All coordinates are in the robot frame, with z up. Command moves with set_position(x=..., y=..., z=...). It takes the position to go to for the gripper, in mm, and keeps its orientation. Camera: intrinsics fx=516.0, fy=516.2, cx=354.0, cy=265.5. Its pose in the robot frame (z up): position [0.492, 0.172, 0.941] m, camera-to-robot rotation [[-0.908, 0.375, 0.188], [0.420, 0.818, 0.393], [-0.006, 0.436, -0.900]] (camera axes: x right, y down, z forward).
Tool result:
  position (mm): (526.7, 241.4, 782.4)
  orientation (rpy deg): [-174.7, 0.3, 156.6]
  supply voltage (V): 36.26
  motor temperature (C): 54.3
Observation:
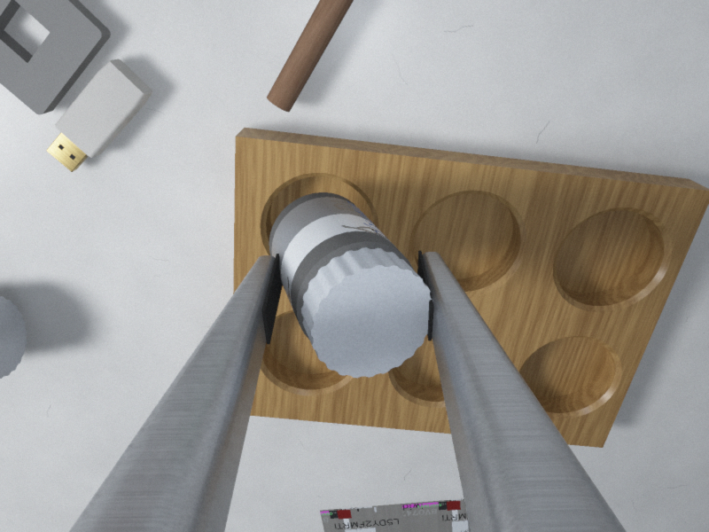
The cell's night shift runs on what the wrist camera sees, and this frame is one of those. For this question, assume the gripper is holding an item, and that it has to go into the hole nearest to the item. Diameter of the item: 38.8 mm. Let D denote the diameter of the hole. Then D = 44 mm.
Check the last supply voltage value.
36.26 V
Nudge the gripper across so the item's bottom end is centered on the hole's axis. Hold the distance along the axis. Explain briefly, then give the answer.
Now at (526.7, 241.4, 782.4)
Move by (0.0, 0.1, 0.0)
x: 526.7 + 0.0 = 526.7
y: 241.4 + 0.1 = 241.5
z: 782.4 + 0.0 = 782.4
Answer: set_position(x=526.7, y=241.5, z=782.4)
